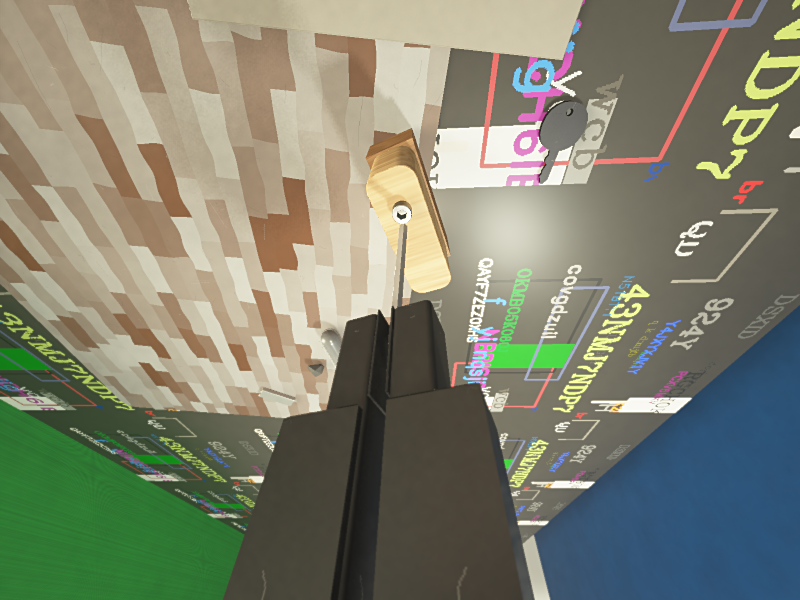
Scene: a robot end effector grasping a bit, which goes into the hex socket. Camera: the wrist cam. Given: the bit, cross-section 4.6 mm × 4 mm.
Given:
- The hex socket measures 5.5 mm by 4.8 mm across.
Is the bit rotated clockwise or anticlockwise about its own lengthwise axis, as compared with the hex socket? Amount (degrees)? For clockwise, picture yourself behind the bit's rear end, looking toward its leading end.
Can't tell exactly from this view: somewhere between 11° clockwise and 17° anticlockwise. A closer look or another angle would help.
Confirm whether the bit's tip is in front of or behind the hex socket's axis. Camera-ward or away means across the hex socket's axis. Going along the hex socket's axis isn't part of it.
Behind
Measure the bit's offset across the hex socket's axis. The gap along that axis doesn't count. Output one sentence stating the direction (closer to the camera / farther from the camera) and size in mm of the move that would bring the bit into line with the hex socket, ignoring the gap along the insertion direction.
Move it 1.9 mm closer to the camera.
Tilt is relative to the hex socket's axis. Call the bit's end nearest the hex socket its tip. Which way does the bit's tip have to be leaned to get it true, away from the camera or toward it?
Away
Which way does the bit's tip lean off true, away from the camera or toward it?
Toward
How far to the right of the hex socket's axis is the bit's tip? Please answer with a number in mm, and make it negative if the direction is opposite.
1.0
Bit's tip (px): x=403, y=226
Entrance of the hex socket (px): x=401, y=214
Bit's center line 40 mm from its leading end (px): x=398, y=289
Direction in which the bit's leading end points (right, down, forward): [0.06, -0.80, 0.60]
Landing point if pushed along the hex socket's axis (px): x=403, y=218
